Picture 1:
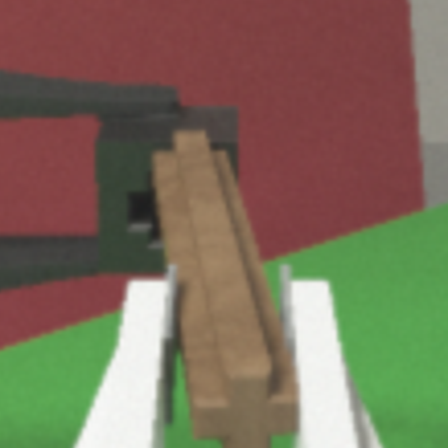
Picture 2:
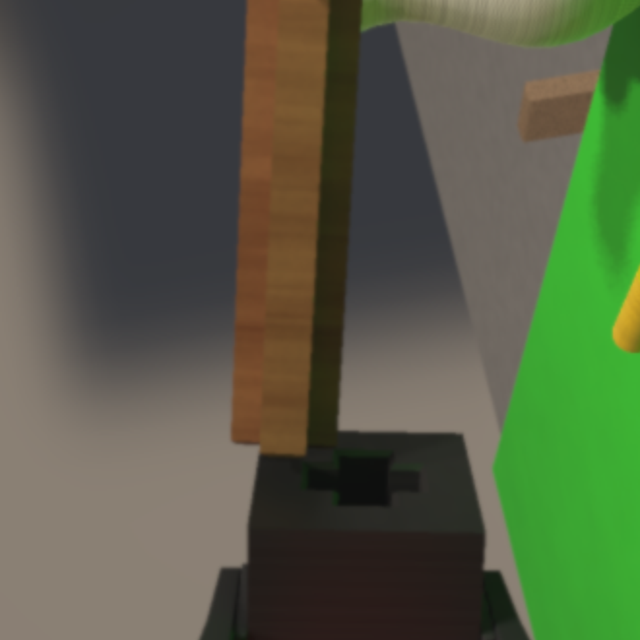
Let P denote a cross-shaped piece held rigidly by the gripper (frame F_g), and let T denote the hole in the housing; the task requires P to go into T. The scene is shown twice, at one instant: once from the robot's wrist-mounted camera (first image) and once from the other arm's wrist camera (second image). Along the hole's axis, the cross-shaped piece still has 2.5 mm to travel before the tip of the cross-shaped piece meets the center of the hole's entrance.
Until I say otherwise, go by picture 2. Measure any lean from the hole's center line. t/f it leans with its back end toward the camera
false

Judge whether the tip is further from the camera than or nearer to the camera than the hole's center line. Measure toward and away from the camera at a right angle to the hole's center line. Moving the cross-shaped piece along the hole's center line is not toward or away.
further

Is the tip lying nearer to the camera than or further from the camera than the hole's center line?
further

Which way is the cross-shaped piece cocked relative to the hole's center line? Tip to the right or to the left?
left
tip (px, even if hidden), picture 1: [189, 164]
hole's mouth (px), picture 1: [167, 210]
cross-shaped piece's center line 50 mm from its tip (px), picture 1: [216, 280]
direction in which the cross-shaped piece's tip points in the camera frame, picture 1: [-0.12, -0.39, 0.91]
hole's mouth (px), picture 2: [364, 476]
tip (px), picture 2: [284, 441]
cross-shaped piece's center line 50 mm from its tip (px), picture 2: [304, 32]
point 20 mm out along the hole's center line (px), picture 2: [368, 321]
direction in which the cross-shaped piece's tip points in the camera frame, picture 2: [-0.05, 0.98, 0.20]
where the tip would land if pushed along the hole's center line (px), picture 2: [284, 459]
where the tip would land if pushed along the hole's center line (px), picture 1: [189, 160]

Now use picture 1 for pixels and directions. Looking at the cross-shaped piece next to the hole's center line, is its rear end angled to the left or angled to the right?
right

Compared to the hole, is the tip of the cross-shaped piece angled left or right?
Left.

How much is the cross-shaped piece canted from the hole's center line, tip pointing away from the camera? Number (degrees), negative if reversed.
-1

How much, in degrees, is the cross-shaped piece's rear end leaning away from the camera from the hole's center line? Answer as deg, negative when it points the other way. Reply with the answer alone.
1
